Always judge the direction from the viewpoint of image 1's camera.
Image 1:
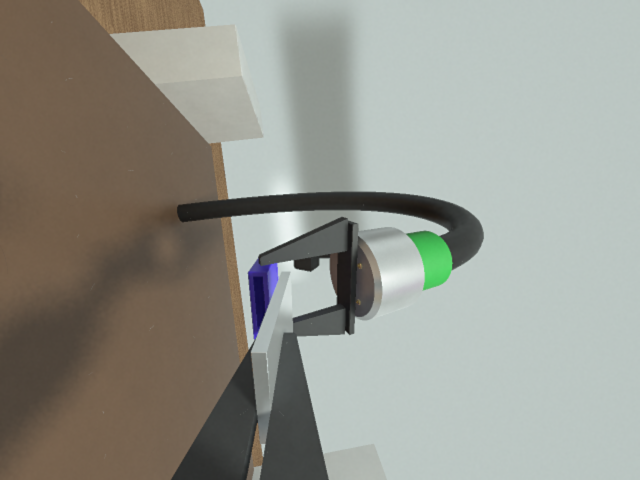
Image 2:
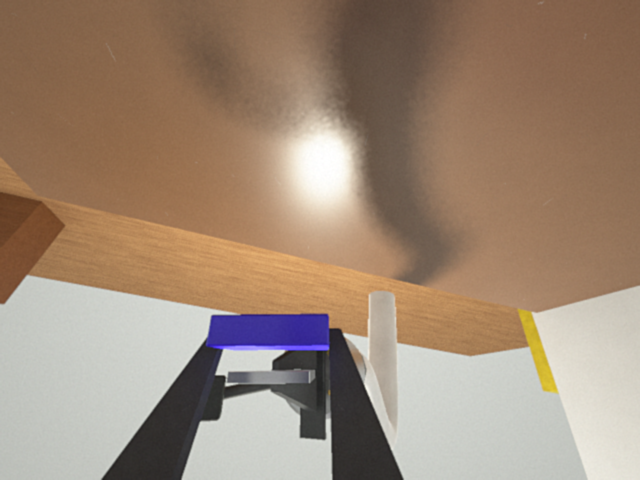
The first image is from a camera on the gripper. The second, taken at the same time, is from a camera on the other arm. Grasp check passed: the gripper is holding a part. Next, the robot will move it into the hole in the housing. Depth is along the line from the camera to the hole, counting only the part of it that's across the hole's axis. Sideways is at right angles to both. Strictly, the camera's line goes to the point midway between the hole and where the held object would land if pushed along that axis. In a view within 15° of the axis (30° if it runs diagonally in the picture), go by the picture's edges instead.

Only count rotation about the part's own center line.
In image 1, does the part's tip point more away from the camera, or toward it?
Away
